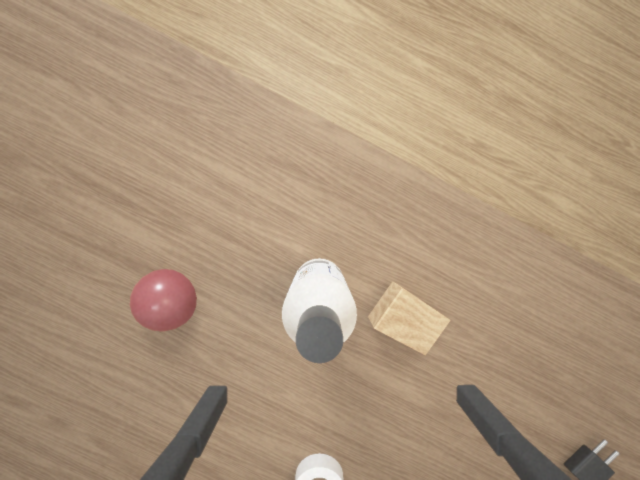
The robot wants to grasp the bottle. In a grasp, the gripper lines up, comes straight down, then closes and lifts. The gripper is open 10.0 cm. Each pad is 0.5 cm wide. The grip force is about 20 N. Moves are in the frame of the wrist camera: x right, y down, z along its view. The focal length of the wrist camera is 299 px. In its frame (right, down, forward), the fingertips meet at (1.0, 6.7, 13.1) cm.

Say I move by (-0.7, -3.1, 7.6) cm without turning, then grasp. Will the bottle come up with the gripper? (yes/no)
no

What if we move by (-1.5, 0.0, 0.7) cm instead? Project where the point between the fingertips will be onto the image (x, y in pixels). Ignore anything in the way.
(308, 386)

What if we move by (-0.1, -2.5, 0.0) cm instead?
(340, 337)
